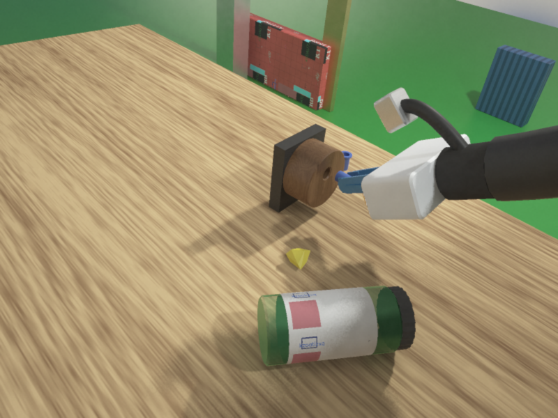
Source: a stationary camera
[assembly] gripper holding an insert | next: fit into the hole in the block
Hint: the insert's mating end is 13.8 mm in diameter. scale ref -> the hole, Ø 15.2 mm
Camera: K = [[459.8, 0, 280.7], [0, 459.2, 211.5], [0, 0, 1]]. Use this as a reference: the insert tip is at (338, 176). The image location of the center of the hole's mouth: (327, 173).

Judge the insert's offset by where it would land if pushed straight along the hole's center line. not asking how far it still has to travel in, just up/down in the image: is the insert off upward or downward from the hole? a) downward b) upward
b
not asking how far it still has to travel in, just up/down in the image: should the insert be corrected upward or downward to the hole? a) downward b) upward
a
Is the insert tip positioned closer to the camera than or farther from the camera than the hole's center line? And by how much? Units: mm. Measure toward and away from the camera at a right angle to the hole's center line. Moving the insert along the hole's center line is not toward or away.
Unclear from this view: probably between 3.0 mm farther and 15.0 mm farther. I'd look again from closer, or from another side.
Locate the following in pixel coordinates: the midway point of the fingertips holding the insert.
(344, 182)
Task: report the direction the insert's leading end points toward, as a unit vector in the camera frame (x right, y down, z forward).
[-0.69, -0.46, 0.55]
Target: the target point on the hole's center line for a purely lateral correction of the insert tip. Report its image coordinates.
(334, 177)
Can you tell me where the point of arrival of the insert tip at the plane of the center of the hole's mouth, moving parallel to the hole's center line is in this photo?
(331, 172)
